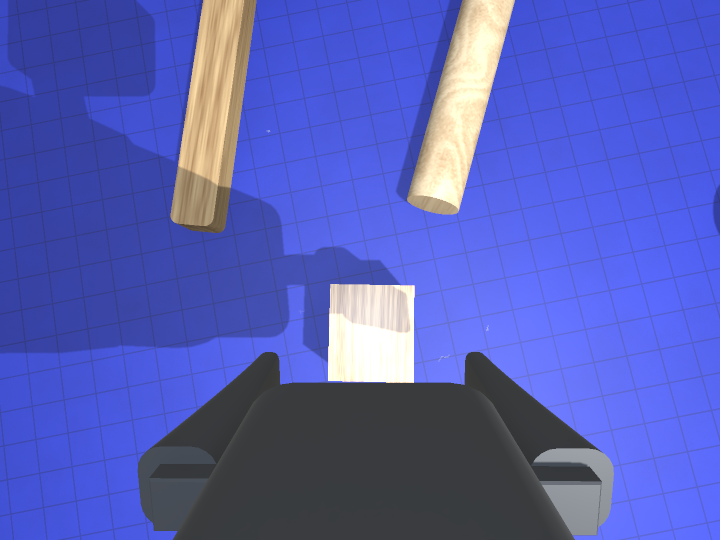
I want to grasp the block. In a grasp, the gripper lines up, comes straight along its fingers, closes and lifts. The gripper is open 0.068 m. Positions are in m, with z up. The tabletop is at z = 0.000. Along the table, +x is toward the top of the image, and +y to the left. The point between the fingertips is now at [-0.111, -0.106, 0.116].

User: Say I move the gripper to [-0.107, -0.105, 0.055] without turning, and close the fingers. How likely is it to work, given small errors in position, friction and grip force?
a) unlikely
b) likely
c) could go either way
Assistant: c

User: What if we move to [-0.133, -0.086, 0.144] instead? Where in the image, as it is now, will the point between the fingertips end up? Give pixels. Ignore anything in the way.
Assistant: [304, 460]

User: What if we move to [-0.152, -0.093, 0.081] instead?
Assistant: [342, 459]
